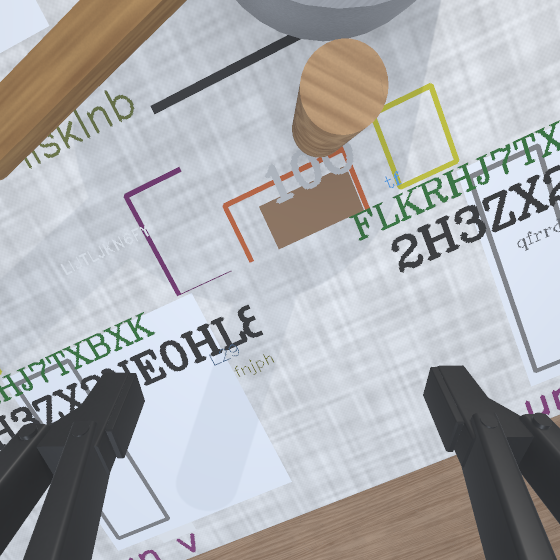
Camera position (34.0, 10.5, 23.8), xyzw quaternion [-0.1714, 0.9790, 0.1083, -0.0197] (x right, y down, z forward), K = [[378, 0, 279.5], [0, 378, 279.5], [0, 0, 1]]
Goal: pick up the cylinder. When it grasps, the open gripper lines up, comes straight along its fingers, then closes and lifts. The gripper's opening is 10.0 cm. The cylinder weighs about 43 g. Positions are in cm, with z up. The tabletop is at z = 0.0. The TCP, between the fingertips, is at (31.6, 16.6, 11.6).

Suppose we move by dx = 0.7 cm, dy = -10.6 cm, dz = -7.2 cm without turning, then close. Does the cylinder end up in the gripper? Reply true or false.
true
